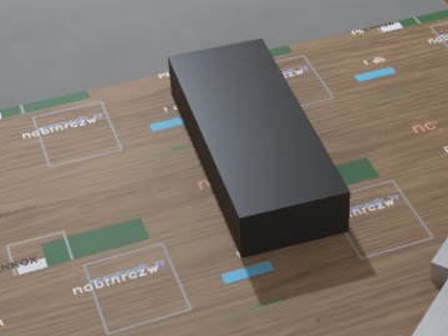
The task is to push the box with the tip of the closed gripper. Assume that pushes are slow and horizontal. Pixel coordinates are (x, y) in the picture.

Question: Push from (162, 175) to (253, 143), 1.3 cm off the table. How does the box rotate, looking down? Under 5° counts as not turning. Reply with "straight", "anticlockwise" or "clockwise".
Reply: straight
